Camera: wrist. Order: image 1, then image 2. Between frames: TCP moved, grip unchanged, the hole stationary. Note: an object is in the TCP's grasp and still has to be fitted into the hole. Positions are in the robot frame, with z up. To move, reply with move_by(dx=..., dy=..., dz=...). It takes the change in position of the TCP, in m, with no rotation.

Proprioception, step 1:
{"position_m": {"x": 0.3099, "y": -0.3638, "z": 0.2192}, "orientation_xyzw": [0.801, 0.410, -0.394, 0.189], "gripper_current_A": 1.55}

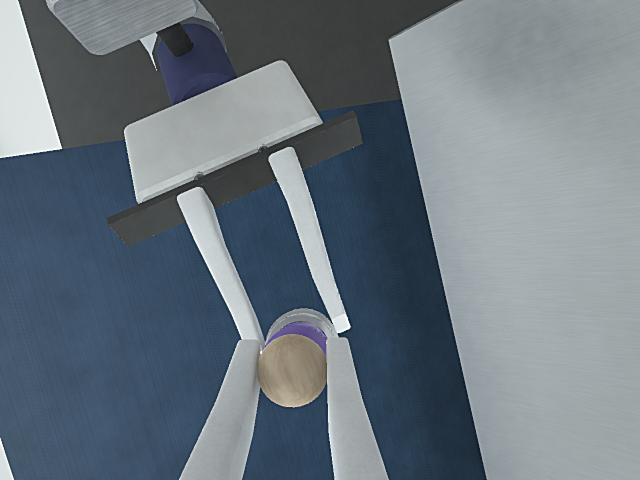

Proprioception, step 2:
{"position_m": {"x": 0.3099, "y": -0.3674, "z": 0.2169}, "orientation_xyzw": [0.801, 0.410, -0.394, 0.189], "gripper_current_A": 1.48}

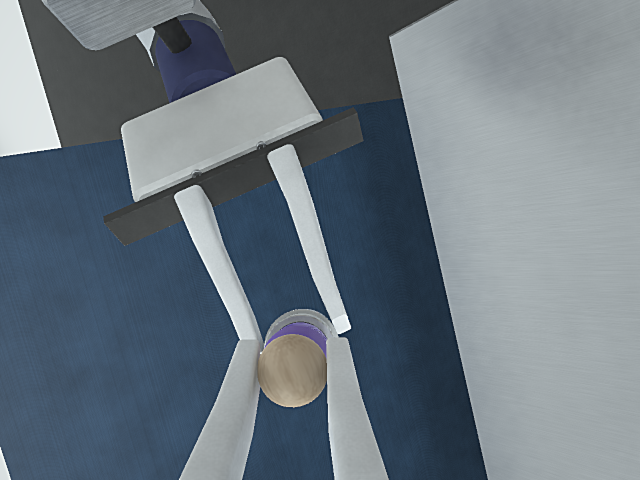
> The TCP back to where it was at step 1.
move_by(dx=0.0000, dy=0.0036, dz=0.0023)
